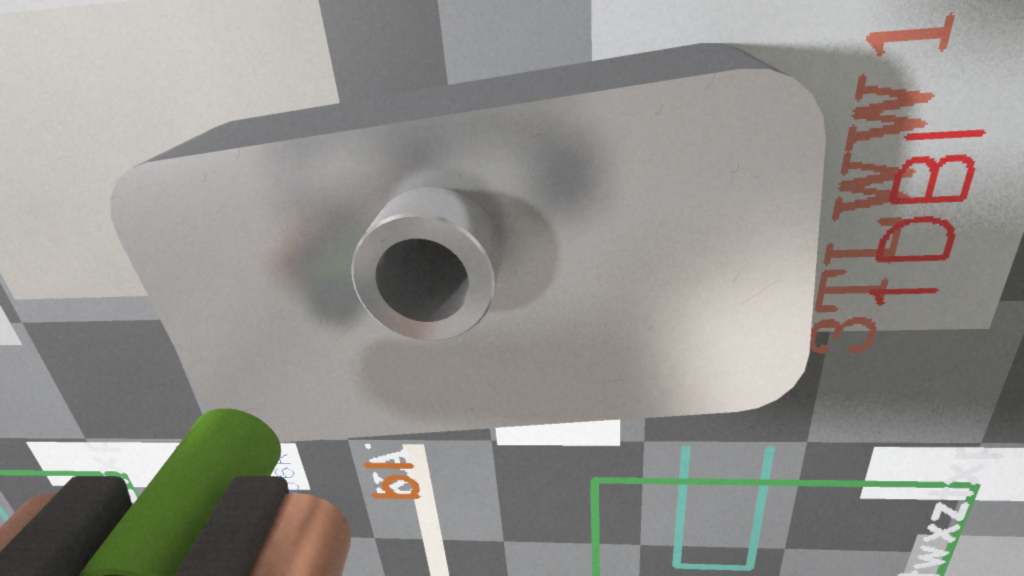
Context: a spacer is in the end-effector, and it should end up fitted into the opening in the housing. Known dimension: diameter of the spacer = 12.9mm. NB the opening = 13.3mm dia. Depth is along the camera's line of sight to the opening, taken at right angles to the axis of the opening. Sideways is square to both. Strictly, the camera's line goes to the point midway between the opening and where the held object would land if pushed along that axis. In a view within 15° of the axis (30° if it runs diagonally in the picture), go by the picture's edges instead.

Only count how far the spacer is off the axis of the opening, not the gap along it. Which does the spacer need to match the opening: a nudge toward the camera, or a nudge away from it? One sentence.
It needs a nudge toward the camera.
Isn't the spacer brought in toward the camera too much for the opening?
No
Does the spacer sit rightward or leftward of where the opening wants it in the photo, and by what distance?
Leftward, 10.9 mm
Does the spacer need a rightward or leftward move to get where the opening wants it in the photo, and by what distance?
Rightward, 10.9 mm
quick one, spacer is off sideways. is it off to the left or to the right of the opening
to the left
